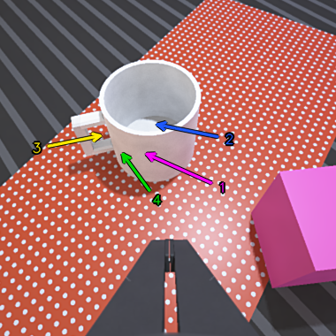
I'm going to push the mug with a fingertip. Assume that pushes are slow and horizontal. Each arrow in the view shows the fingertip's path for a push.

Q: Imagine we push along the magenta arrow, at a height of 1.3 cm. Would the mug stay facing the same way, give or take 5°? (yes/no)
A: no
